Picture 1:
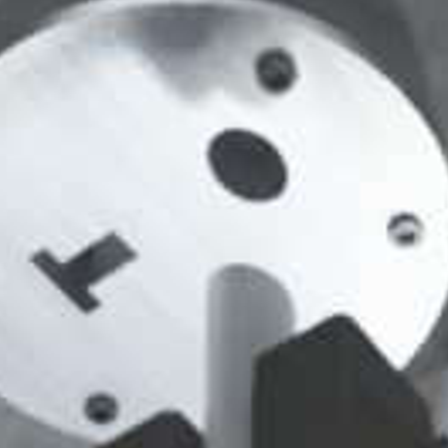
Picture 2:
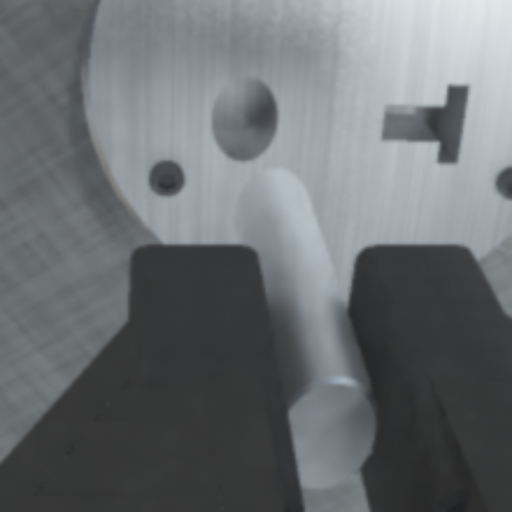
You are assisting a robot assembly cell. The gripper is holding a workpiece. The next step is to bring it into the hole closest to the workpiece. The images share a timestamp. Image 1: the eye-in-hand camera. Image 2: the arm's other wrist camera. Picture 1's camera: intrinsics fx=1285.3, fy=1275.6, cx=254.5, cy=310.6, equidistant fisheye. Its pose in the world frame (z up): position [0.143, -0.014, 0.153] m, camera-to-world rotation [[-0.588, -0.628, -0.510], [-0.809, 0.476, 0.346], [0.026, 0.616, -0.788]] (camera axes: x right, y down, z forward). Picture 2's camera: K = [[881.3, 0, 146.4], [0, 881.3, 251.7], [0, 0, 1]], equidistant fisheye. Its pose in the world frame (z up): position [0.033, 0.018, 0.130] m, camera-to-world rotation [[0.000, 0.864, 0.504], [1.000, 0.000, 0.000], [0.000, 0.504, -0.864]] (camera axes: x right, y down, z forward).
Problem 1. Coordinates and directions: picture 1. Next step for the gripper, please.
It's lined up and straight, so push it straight in.
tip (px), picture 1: (251, 300)
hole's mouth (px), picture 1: (247, 166)
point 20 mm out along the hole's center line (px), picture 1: (251, 262)
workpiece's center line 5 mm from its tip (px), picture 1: (252, 330)
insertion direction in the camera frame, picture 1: [-0.03, -0.62, 0.79]
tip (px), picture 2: (271, 215)
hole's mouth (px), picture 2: (244, 120)
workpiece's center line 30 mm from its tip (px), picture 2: (317, 401)
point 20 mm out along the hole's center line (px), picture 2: (262, 186)
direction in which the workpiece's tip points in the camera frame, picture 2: [0.00, -0.51, 0.86]
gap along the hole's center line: 2.66 cm
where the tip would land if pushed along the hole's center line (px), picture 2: (246, 120)
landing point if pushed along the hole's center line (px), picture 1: (246, 166)
